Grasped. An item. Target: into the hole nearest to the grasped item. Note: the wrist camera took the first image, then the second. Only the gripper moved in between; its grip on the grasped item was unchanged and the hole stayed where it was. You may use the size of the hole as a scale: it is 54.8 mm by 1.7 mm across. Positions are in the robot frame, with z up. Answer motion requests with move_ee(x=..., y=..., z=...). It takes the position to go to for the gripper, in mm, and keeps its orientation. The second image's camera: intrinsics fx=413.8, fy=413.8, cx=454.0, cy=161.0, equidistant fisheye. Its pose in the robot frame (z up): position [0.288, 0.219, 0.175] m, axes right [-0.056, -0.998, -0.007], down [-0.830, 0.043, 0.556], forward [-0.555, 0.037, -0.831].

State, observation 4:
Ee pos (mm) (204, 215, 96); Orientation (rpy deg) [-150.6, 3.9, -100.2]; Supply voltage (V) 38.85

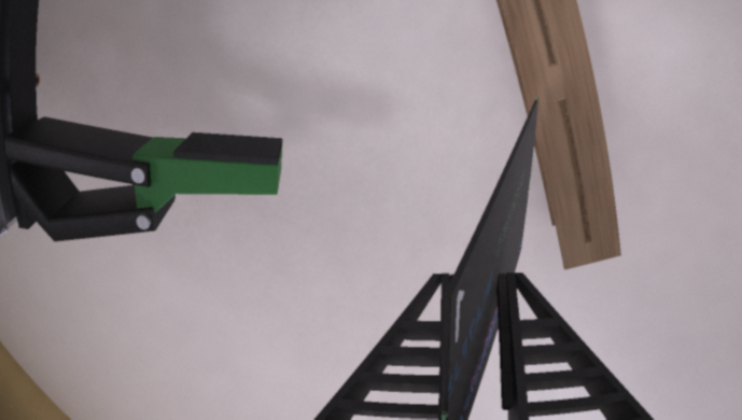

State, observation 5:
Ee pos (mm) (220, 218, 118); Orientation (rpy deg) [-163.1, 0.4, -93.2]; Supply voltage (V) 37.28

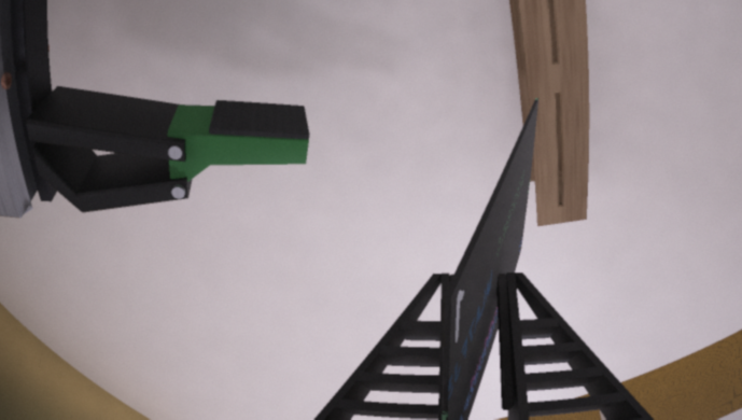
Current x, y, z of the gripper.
(220, 218, 118)
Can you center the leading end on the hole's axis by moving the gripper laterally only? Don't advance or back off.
move_ee(x=207, y=200, z=118)
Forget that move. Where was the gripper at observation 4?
(204, 215, 96)
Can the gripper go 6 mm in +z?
move_ee(x=220, y=218, z=124)
